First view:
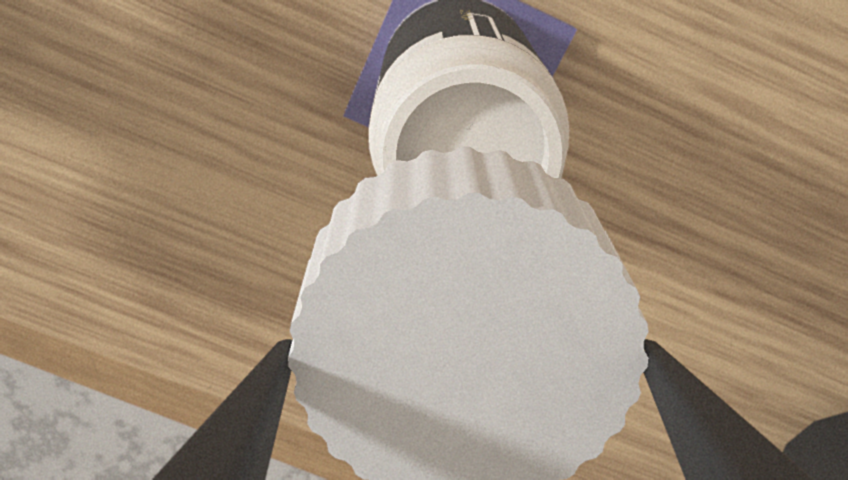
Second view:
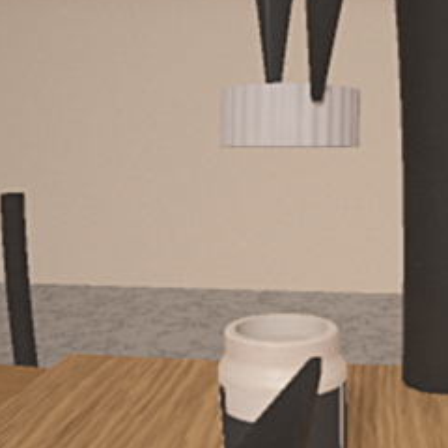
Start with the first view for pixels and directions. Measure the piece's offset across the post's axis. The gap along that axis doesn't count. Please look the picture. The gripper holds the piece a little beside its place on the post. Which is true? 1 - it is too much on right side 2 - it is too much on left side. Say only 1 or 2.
2

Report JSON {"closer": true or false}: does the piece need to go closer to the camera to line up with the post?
{"closer": true}

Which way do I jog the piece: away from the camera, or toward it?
toward
